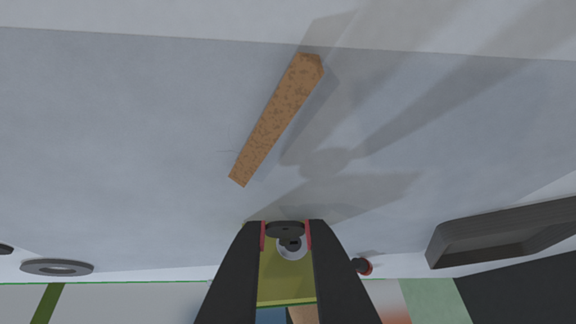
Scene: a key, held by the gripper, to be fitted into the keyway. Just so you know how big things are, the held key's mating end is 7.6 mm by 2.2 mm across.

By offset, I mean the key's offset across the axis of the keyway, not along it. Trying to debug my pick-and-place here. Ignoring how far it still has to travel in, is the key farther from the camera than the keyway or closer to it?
Closer
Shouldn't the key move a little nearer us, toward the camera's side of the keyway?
No
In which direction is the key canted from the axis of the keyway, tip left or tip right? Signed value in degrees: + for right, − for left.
1.6
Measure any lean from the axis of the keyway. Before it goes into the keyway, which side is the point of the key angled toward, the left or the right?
It's angled toward the right.
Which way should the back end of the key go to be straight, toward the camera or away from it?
Away from the camera, by 3.4°.
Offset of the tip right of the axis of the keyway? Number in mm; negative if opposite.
-5.9
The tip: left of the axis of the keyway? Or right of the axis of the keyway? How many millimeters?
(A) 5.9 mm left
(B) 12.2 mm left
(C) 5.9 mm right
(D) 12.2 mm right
A
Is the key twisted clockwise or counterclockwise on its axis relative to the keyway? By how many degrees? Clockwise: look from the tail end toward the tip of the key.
Clockwise, 3.1°
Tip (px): (283,244)
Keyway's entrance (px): (292,242)
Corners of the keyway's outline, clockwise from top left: (287,241), (297,240), (298,244), (287,244)
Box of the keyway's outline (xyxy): [287, 240, 298, 244]
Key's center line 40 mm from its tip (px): (285,225)
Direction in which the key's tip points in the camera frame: [-0.04, 0.56, 0.83]
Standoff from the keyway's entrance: 9.8 mm
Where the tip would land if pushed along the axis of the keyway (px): (282,248)
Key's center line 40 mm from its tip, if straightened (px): (288,222)
